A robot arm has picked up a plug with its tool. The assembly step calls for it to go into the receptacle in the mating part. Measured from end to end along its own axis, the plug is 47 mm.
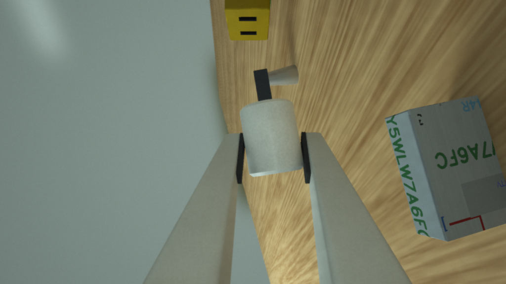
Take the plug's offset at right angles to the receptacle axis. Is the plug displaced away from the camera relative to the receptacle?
No

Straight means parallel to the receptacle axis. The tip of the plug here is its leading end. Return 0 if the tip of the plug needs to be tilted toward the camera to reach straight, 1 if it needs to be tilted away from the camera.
1

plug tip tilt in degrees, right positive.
-9

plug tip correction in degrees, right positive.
9

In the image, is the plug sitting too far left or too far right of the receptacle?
Right

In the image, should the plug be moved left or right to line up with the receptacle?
Left
